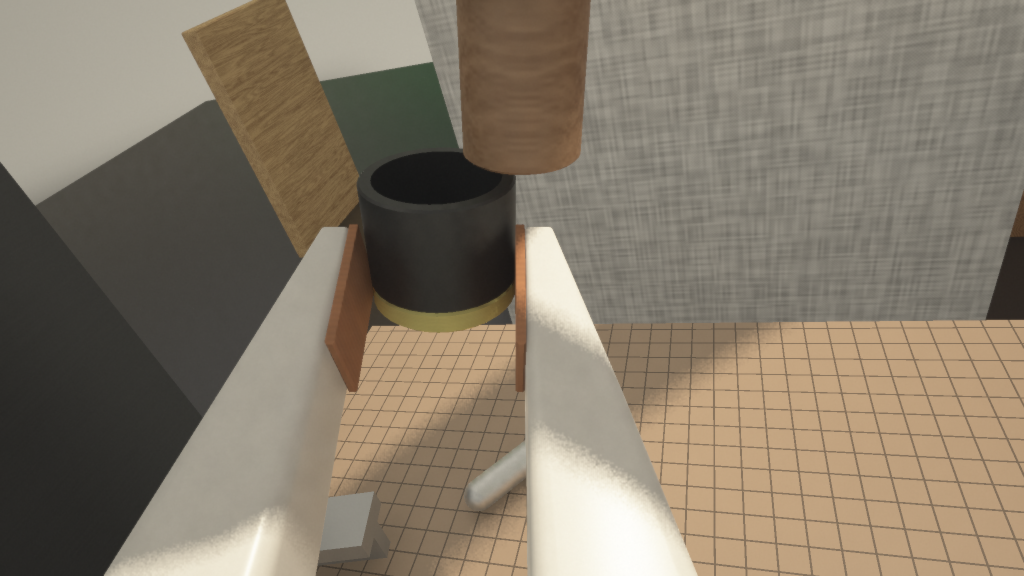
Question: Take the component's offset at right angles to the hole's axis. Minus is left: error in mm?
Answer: 14.8 mm
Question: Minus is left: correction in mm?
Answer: -14.8 mm
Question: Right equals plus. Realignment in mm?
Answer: -14.8 mm
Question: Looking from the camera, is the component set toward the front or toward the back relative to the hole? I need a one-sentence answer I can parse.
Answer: It is set toward the back.
